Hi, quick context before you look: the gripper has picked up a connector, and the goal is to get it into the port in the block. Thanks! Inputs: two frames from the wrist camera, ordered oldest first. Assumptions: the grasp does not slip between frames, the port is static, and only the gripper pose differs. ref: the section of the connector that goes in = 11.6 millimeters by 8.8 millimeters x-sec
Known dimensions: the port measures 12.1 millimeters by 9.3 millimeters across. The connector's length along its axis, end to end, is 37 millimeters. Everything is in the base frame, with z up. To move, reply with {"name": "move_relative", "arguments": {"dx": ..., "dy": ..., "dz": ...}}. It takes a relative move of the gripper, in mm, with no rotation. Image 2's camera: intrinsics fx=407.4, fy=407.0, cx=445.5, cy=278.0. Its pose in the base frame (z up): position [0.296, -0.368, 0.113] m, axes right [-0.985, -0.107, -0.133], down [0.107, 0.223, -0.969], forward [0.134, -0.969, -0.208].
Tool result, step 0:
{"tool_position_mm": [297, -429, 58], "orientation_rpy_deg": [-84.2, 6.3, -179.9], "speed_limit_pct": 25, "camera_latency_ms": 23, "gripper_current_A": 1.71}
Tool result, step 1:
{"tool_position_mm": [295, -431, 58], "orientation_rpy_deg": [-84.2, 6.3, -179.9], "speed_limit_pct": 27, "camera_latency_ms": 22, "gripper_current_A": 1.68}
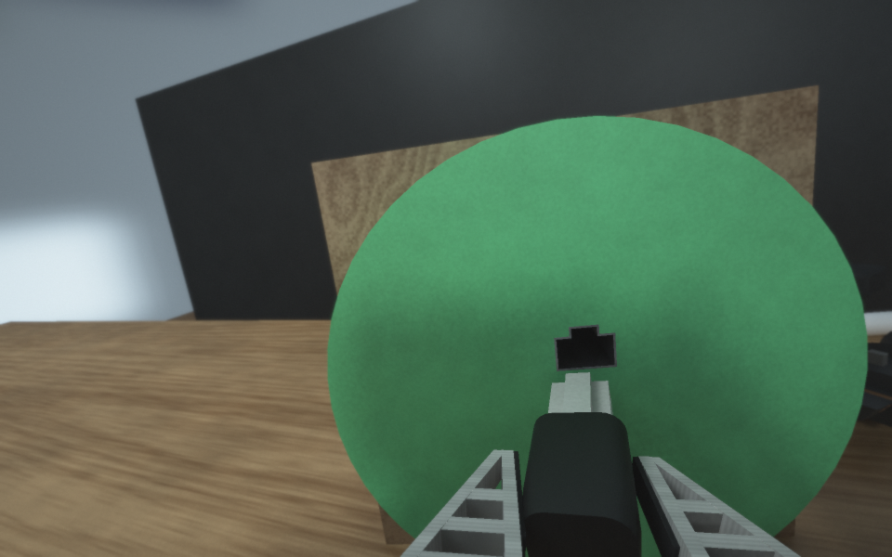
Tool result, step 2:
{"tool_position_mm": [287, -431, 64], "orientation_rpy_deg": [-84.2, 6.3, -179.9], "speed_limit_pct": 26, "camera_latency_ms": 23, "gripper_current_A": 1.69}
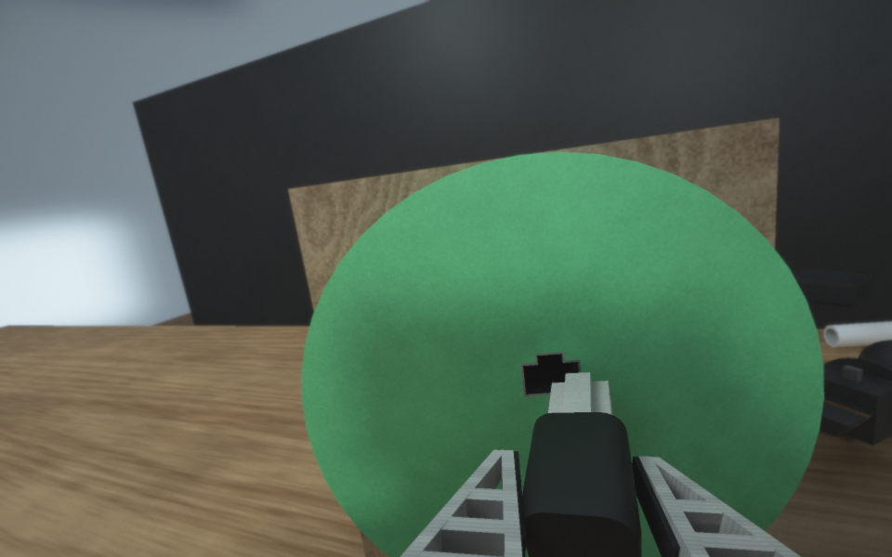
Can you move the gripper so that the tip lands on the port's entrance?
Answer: {"name": "move_relative", "arguments": {"dx": 6, "dy": -3, "dz": 3}}
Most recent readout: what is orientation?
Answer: [-84.2, 6.3, -179.9]
